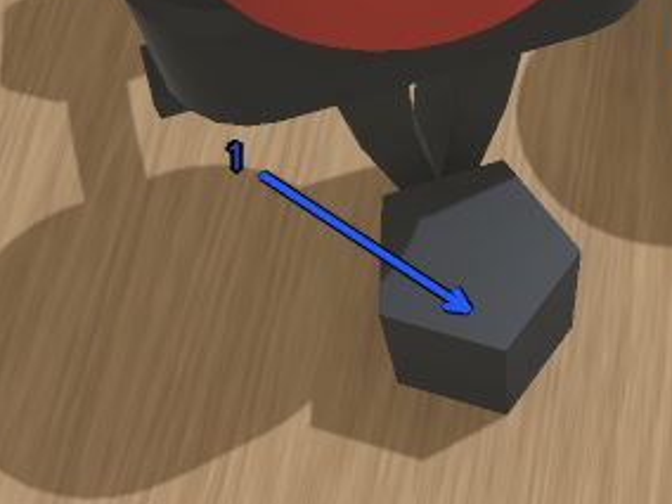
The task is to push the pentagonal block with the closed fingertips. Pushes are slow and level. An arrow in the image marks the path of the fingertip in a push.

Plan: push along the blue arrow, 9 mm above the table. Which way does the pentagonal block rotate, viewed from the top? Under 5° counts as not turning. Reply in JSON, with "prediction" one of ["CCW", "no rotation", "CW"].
{"prediction": "no rotation"}
